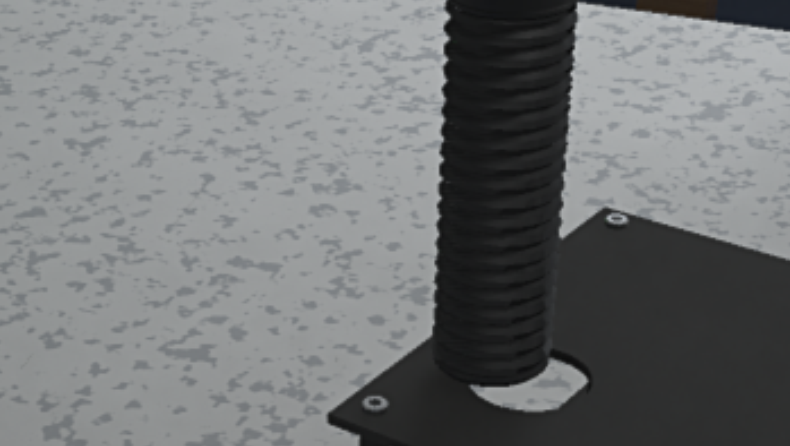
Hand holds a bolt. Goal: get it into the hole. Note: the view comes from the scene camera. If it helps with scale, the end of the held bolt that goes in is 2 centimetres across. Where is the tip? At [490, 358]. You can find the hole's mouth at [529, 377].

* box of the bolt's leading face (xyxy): [436, 331, 545, 387]
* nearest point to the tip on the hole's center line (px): [530, 364]
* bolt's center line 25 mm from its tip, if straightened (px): [498, 222]
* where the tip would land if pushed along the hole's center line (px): [490, 371]

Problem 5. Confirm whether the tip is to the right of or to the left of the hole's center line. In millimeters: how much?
left, 6.5 mm

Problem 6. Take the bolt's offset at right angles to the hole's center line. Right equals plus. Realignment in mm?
6.5 mm
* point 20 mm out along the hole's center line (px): [537, 269]
